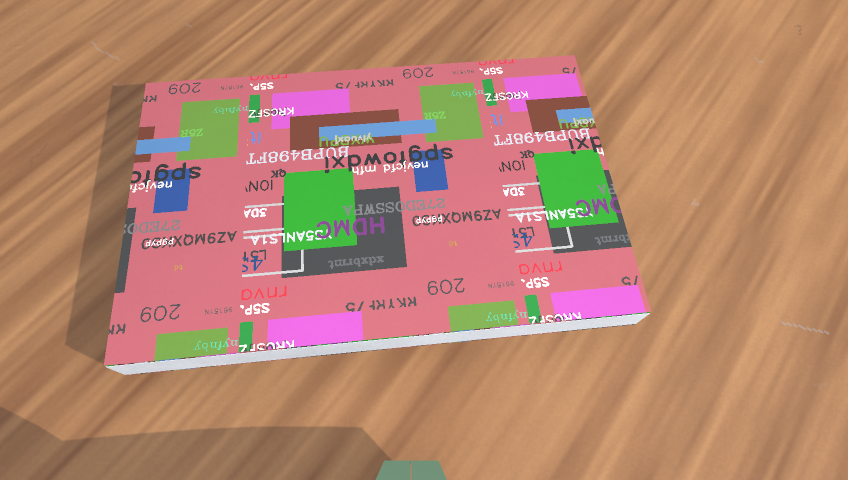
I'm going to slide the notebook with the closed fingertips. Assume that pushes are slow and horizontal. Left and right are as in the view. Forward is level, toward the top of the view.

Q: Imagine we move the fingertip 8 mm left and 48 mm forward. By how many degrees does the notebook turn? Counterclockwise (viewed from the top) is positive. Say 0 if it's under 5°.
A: 0

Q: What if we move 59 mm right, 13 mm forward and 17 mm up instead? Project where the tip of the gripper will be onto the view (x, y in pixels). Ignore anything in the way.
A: [703, 405]

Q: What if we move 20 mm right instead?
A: [502, 476]
